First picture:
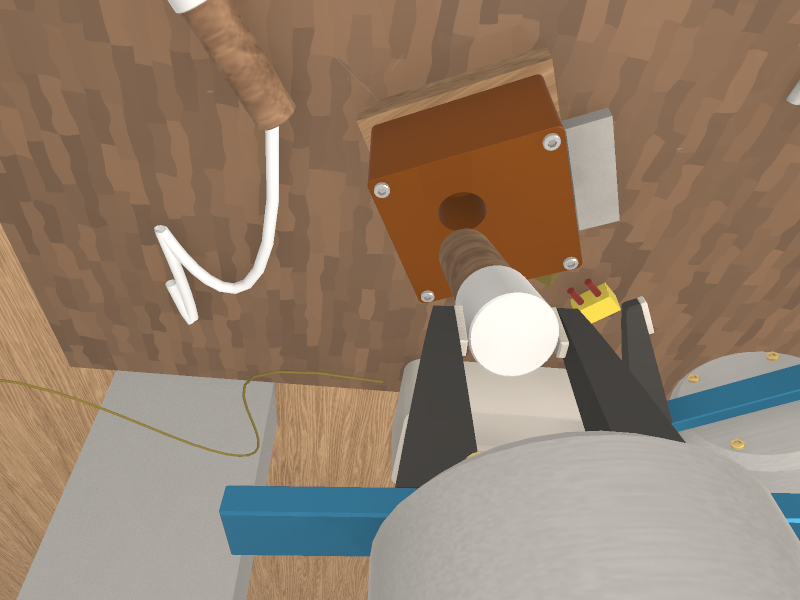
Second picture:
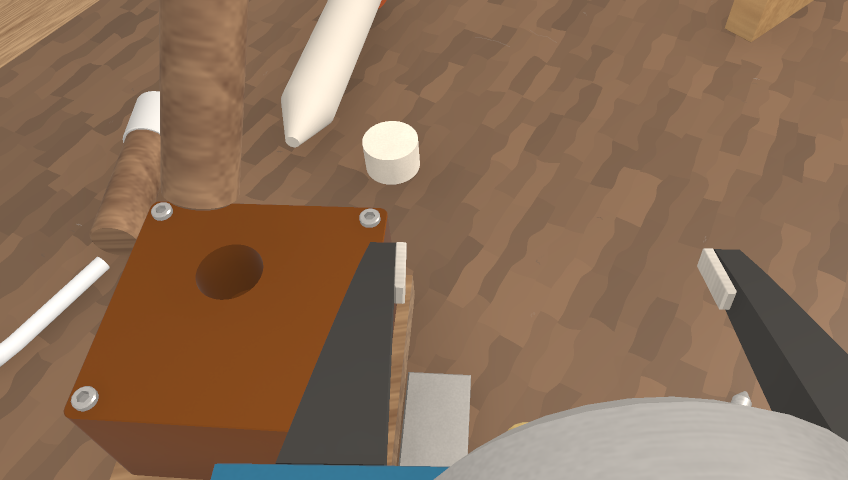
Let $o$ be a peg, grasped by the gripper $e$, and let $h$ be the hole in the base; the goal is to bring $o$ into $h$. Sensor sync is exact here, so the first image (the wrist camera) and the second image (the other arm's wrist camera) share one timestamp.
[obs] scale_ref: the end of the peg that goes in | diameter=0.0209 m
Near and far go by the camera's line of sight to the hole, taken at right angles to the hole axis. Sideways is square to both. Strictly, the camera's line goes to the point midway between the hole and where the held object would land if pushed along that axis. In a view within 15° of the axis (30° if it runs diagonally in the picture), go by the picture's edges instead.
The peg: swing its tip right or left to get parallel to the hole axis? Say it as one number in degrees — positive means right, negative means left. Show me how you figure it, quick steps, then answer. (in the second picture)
Tip at (200, 194)
50 mm back along its center line: (204, 13)
If it were straight, that would be at (131, 46)
The difference has a component of 83.3 px right
At about 4.36 px/mm, that's 83.3 / 4.36 = 19.1 mm
Its rear end leans asin(19.1 / 50) = 22° that way, so its tip points left
Answer: 22
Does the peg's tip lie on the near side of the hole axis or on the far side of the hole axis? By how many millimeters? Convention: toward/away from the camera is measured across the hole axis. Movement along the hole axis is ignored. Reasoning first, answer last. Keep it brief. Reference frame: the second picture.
The second picture: tip at (200, 194), hole at (229, 271)
The first picture: tip at (464, 254), hole at (462, 212)
Let g be the gap along the axis, d the offset away from the second picture's camera, and s the offset to the right in the second picture
s ≈ 1.9 mm
In the second picture it looks 22.8 mm out along the axis: 0.64 g + 0.77 d - 0.01 s = 22.8
In the first picture it looks 16.3 mm out along the axis: 0.61 g - 0.59 d - 0.53 s = 16.3
Solving: g = 31.6 mm, d = 3.4 mm
Answer: Far side, 3.4 mm
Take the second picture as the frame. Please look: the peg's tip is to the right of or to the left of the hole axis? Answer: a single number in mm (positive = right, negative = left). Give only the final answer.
1.9
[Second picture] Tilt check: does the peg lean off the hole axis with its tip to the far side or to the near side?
Near side
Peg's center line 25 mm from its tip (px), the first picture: (475, 271)
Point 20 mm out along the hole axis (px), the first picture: (465, 241)
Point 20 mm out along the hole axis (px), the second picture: (210, 231)
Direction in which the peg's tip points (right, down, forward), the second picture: [-0.17, 0.87, 0.47]
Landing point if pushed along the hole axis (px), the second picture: (231, 261)
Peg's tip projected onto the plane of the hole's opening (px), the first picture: (459, 205)
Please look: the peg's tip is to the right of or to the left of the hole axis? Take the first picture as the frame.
Left
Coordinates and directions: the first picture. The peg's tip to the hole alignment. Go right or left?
Right
